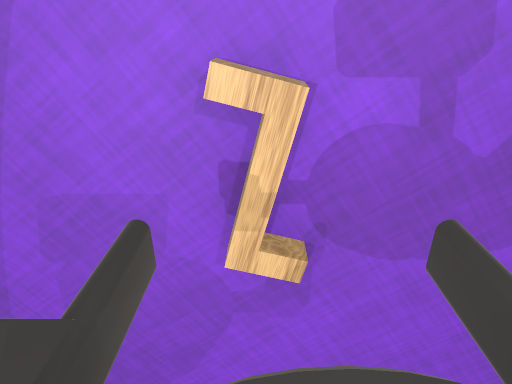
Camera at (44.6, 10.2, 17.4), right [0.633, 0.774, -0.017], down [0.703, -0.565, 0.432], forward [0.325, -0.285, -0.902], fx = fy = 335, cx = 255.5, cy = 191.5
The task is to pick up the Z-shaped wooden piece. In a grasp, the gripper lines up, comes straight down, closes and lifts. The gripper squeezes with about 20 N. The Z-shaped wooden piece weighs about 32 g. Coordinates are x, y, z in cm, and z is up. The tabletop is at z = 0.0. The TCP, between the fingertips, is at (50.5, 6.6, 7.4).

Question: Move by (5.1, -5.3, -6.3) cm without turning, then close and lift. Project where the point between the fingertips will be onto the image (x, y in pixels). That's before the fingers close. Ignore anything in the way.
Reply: (263, 283)

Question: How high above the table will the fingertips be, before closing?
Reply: 1.1 cm

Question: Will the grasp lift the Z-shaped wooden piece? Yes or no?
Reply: No
